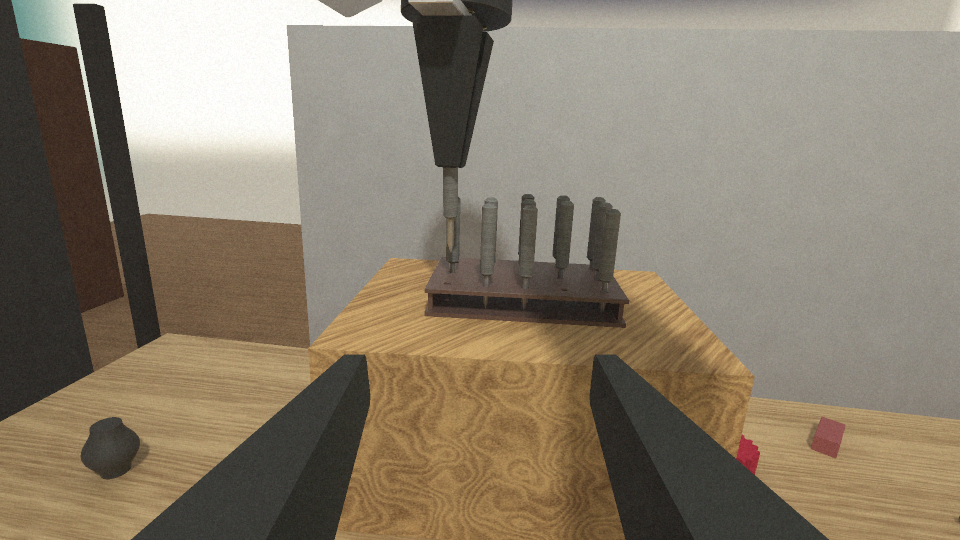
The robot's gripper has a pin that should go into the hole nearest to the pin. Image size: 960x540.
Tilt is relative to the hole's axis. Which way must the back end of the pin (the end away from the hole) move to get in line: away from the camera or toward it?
Away from the camera

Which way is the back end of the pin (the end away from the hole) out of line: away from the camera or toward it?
Toward it

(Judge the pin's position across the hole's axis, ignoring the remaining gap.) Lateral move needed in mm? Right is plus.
-1.8 mm

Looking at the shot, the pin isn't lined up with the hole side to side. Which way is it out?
Right

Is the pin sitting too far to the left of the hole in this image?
No
